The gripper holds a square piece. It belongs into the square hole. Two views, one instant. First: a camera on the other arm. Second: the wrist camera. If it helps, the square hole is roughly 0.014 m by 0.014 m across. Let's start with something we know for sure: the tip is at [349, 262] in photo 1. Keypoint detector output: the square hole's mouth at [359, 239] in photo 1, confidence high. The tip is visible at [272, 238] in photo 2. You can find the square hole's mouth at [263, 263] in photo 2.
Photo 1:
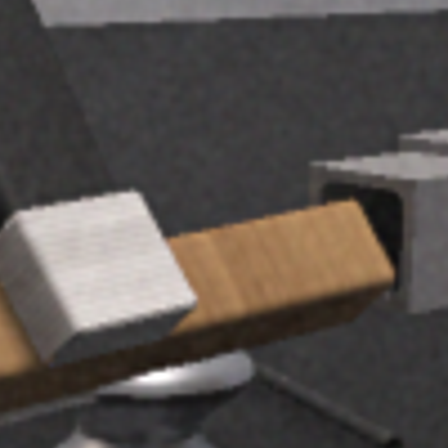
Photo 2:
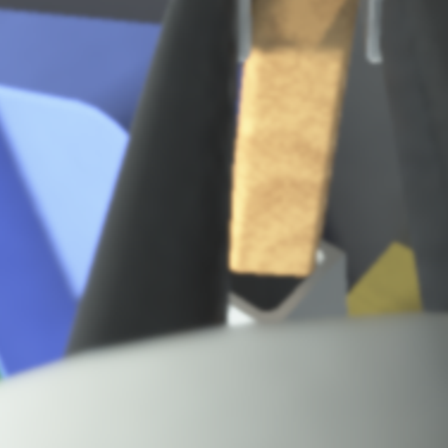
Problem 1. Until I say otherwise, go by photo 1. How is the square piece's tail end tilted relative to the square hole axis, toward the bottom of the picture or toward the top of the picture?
down
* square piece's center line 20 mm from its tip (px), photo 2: [284, 138]
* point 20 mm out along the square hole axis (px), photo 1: [262, 255]

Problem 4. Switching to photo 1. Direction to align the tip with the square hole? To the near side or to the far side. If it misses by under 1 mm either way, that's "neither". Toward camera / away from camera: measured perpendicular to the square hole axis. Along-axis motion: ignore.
neither

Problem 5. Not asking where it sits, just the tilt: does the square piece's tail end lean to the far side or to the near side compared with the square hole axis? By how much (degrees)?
9 degrees to the far side

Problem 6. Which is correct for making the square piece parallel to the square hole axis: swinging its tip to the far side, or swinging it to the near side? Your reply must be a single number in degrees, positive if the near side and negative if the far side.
-9
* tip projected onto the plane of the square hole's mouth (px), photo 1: [361, 260]
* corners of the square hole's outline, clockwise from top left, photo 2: [197, 271], [257, 214], [329, 255], [269, 317]
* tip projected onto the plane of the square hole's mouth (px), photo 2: [273, 250]

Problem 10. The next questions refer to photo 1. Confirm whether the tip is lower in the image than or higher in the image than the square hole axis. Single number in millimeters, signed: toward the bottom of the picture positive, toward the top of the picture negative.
2.7

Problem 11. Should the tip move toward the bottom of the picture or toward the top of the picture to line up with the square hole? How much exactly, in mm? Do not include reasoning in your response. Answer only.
2.7 mm up
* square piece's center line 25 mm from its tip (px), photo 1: [204, 296]

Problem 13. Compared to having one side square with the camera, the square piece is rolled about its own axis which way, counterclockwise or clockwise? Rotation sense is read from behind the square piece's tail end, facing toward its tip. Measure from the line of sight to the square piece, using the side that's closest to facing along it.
counterclockwise
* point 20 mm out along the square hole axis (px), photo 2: [252, 161]

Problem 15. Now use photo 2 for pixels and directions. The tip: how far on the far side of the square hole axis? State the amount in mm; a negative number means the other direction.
2.2

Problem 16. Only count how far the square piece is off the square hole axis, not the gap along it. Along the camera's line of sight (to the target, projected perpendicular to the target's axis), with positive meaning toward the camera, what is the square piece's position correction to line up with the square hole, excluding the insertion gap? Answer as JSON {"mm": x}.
{"mm": 2.2}
